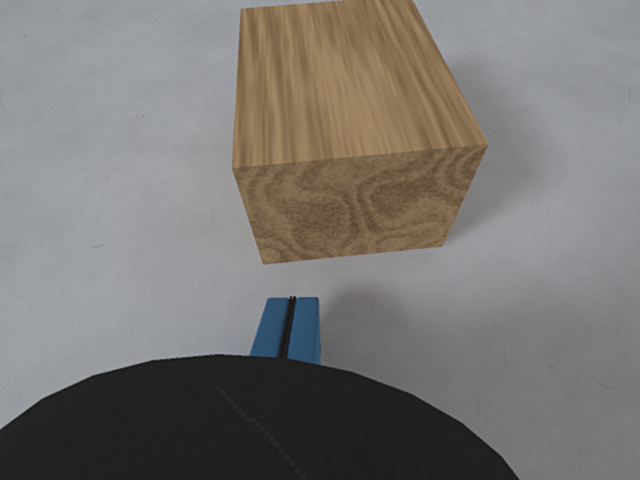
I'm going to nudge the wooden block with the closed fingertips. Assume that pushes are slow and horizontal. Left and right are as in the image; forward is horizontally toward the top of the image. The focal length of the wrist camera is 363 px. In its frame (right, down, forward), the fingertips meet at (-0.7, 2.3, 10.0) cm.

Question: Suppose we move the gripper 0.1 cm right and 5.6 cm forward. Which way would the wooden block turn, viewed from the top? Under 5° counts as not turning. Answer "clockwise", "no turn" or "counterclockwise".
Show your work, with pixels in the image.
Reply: The push goes from (294, 323) to (303, 175).
In the image, it goes mostly up.
The center of mass is at (339, 124). Projected to the push's height, it's at (338, 147).
The push's line passes left of the center of mass.
Pushing up, left of the center of mass, turns it clockwise.
Answer: clockwise

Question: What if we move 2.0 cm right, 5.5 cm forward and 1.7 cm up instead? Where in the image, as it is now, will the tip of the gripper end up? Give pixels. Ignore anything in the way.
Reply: (357, 138)
